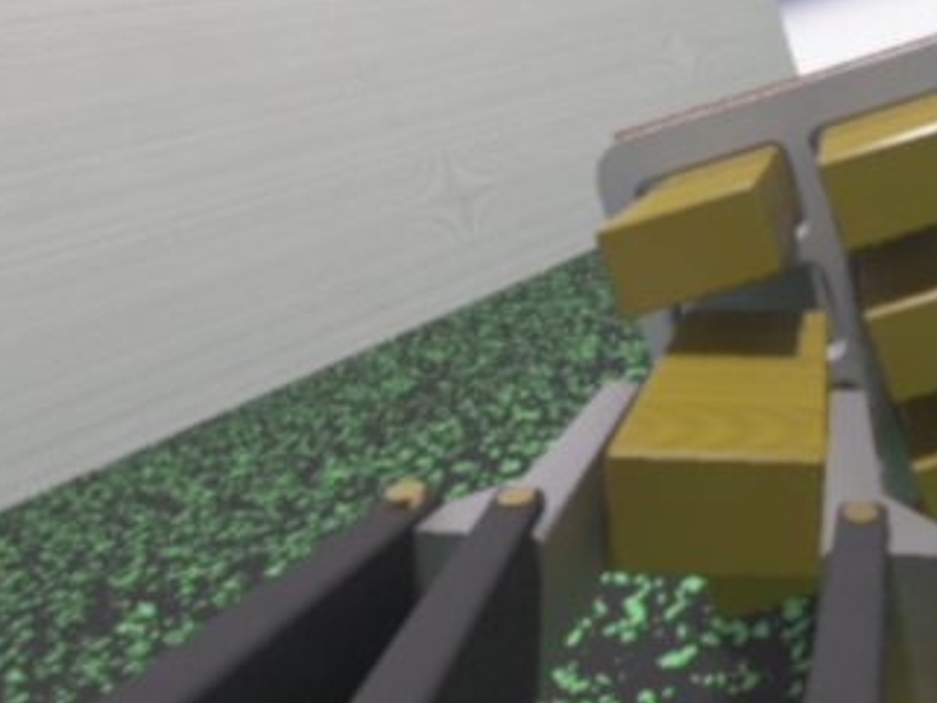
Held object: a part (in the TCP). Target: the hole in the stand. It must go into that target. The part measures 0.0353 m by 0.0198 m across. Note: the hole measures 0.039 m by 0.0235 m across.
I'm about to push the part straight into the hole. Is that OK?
No. Roll the part 19° counterclockwise, as seen from its back end. Then slide it straight in.

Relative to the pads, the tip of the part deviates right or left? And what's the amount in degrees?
2° left
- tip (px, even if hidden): (755, 348)
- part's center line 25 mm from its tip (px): (745, 388)
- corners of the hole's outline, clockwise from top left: (676, 307), (815, 264), (842, 348), (702, 391)
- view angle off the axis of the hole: 20°
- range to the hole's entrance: 22.7 cm
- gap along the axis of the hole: 12 mm
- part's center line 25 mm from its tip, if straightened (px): (742, 389)
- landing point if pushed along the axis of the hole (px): (760, 332)
